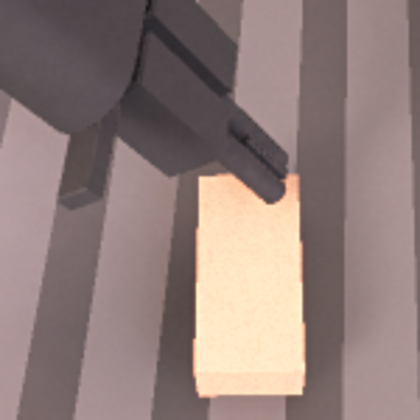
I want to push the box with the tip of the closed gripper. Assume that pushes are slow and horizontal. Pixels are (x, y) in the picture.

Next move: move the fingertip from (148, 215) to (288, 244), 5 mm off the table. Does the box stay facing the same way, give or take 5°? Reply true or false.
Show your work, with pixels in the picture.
In the picture, it goes mostly right.
The center of mass is at (249, 282). Projected to the push's height, it's at (249, 289).
The push's line passes above the center of mass.
Pushing right, above the center of mass, turns it clockwise.
Answer: false
